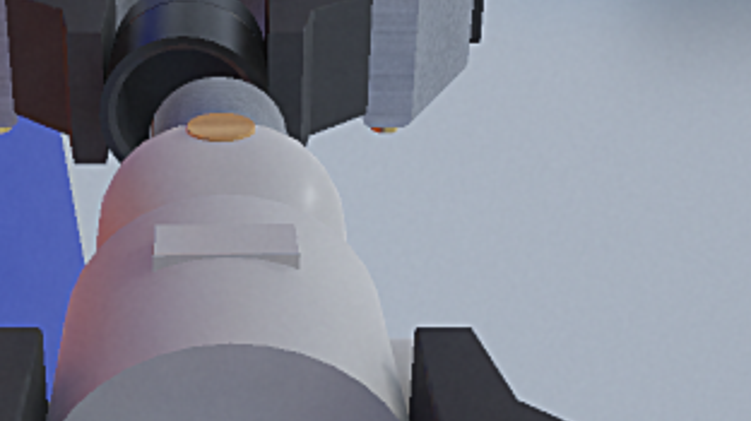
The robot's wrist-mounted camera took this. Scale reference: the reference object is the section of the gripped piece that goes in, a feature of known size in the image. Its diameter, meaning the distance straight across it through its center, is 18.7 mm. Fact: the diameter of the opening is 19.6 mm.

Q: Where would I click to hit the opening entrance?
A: (184, 116)

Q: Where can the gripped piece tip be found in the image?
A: (218, 139)

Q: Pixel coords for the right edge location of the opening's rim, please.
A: (253, 120)

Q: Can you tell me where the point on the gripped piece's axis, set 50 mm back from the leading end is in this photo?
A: (224, 334)

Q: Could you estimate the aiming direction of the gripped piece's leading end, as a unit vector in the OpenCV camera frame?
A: [-0.04, -0.39, 0.92]

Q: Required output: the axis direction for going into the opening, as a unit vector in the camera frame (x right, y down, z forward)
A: [-0.01, -0.42, 0.91]

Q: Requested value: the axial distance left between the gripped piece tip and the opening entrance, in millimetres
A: 8.9 mm

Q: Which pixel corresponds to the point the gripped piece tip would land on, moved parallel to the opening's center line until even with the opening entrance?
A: (218, 112)

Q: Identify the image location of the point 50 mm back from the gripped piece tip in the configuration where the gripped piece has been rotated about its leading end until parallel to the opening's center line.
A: (212, 349)

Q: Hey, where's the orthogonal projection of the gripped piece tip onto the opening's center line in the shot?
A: (182, 143)

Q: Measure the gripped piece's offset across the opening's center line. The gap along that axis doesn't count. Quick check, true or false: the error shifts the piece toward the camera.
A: True

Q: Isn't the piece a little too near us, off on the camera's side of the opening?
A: Yes

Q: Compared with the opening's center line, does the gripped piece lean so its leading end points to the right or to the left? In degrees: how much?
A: Left, 1 deg

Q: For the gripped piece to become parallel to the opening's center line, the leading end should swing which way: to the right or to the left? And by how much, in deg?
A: Right, 1 deg

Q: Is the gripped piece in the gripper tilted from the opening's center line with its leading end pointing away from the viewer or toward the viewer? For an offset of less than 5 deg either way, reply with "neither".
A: neither

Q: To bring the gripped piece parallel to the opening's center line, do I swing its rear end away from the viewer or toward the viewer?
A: Away

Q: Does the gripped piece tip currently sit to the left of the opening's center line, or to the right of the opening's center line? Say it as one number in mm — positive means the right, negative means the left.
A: 4.8

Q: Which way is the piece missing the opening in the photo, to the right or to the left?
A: It's missing it to the right.
